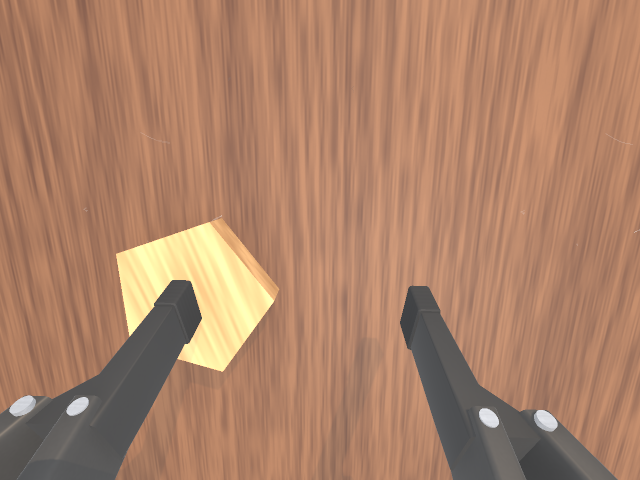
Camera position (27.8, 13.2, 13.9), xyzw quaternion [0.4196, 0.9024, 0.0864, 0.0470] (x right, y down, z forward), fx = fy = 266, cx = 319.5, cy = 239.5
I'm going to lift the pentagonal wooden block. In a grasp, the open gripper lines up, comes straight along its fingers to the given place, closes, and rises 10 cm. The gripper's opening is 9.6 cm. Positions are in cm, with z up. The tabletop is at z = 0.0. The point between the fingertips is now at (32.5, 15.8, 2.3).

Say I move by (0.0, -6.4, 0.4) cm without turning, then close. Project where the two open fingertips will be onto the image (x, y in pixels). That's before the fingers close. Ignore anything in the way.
(71, 212) and (296, 217)

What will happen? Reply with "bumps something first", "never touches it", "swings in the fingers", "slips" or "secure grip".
never touches it

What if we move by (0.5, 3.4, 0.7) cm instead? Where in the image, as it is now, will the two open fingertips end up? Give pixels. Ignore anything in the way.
(244, 358) and (454, 363)

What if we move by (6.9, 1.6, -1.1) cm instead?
(158, 398) and (331, 403)
